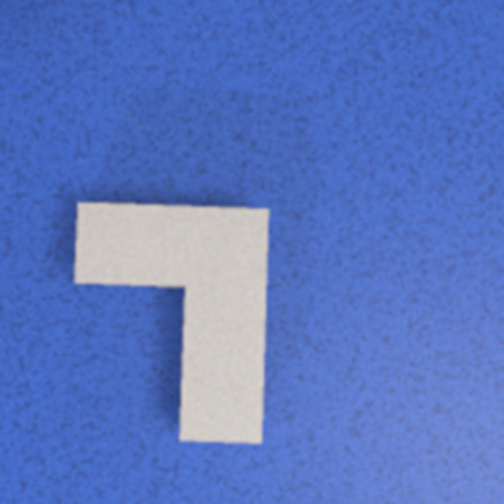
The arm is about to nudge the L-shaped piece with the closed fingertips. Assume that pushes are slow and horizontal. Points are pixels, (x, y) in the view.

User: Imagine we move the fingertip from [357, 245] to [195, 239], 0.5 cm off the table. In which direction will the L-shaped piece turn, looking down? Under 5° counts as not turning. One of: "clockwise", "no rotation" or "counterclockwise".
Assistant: counterclockwise
